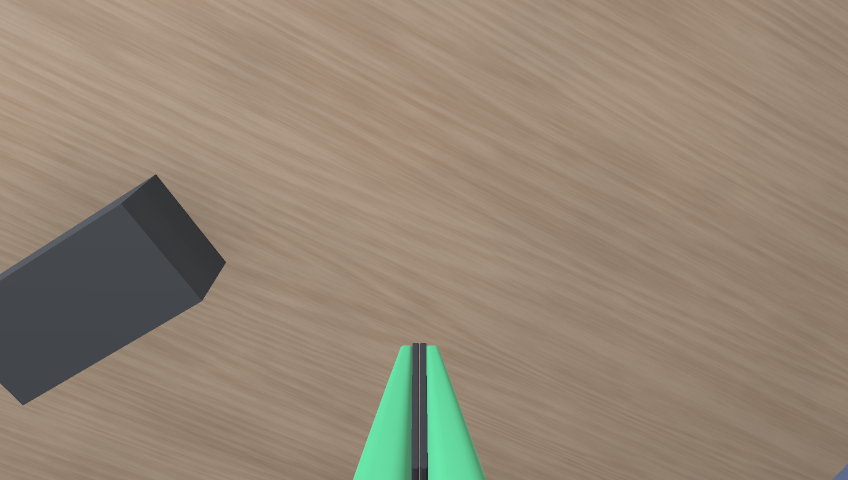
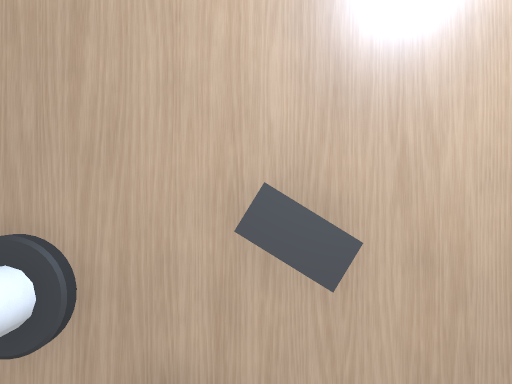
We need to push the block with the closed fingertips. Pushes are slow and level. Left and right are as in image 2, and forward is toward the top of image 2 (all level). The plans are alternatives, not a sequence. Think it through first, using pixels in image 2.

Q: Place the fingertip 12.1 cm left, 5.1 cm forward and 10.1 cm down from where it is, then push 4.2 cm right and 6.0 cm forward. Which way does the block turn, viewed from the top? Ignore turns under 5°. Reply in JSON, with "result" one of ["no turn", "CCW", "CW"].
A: Center of mass: [296, 235]
Path: [246, 287] to [302, 206]
Looking along the push, its line passes 0.8 cm left of the center of mass.
Pushing on the left turns it clockwise.
Answer: {"result": "CW"}

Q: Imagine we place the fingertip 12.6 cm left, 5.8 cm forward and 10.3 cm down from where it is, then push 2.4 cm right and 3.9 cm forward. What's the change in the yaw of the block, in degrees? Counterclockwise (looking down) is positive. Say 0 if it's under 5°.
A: Center of mass: [296, 235]
Path: [239, 278] to [271, 225]
Looking along the push, its line passes 1.9 cm left of the center of mass.
Pushing on the left turns it clockwise.
Answer: -22

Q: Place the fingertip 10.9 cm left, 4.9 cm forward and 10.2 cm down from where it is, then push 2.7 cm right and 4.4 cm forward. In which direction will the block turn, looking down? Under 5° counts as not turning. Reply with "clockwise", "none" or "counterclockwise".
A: Center of mass: [296, 235]
Path: [261, 290] to [297, 232]
The line of the push goes through the center of mass.
That leaves almost no lever to turn it.
Answer: none
